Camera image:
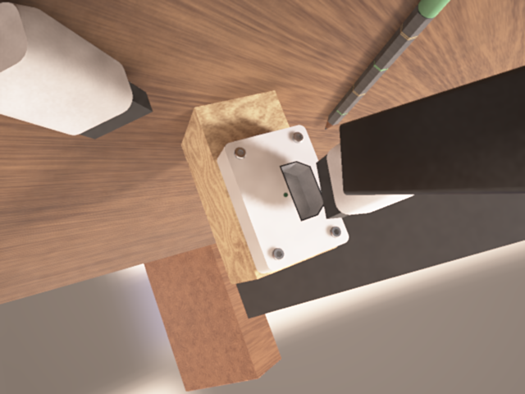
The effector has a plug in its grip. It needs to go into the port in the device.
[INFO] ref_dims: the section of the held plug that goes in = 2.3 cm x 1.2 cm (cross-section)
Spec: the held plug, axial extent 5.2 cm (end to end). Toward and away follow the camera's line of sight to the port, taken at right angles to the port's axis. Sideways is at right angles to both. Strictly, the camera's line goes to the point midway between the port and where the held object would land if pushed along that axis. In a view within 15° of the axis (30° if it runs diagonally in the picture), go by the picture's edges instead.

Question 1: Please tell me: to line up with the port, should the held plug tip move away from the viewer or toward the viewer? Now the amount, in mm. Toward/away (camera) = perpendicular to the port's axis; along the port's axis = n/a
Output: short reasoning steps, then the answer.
Leading end at (334, 189), port at (304, 188)
Gap along the axis ≈ 11.7 mm
Pushed straight in, it lands at (321, 197)
Its miss has a component of 10.1 px away from the viewer
Scale that way ≈ 2.08 px/mm
Offset = 10.1 / 2.08 = 4.9 mm
Answer: toward, 4.9 mm
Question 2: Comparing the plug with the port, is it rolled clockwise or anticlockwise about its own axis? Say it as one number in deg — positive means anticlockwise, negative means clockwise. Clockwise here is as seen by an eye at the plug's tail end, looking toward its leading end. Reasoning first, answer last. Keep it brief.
Across its leading end, its midline runs from (328, 162) to (339, 218)
Matched to the port, that would run from (323, 163) to (344, 216)
So it's rolled about 13° clockwise
Answer: -13
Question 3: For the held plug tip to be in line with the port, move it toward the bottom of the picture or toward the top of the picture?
up
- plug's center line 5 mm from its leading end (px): (340, 186)
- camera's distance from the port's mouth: 17.4 cm
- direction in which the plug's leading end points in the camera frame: [-0.30, 0.25, 0.92]
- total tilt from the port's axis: 0°
